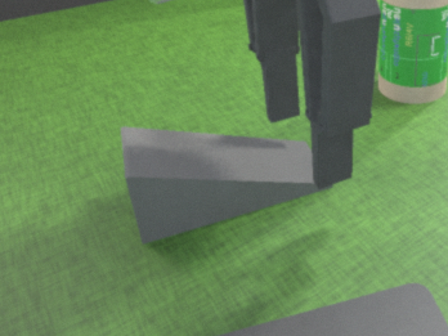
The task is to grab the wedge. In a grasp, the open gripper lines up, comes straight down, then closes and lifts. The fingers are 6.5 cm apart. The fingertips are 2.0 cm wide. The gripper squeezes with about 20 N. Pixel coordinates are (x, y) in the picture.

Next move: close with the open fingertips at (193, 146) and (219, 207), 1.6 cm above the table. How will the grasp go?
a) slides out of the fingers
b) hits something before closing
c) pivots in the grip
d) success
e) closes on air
d
